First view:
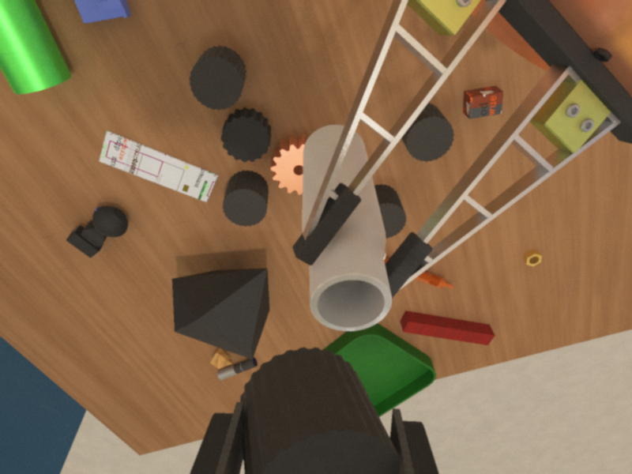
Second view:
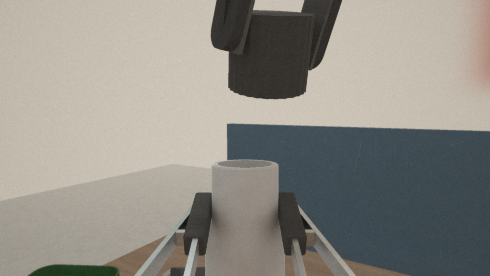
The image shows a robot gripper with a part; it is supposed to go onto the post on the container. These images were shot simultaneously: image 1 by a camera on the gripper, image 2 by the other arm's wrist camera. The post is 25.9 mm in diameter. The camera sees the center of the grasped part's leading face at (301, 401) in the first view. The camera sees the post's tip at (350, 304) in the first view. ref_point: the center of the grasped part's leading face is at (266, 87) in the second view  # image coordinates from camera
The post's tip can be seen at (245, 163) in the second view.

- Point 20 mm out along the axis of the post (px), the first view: (356, 356)
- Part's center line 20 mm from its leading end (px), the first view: (318, 459)
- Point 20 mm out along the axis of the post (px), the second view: (245, 111)
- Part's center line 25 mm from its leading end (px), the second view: (270, 25)
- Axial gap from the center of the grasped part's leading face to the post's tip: 31 mm
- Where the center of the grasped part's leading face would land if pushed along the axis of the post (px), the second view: (266, 159)
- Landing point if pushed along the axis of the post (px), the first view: (302, 315)
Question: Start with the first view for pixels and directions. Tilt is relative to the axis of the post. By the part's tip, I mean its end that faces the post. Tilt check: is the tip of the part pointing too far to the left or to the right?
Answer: left
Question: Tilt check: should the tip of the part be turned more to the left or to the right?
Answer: right
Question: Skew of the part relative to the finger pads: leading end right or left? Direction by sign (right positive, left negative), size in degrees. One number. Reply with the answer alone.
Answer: -14
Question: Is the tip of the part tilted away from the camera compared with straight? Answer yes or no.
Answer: yes
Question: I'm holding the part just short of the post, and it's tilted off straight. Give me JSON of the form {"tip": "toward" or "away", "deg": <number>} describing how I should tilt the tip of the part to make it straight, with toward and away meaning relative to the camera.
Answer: {"tip": "toward", "deg": 18}
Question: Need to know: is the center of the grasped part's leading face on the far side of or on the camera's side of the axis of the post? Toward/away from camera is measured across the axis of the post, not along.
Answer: Far side
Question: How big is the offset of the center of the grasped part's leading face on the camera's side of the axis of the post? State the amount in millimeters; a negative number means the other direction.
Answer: -4
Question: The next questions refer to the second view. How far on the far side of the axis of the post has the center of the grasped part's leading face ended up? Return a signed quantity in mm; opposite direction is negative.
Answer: 13
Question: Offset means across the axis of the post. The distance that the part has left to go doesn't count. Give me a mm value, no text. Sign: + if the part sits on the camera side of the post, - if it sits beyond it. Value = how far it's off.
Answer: -13
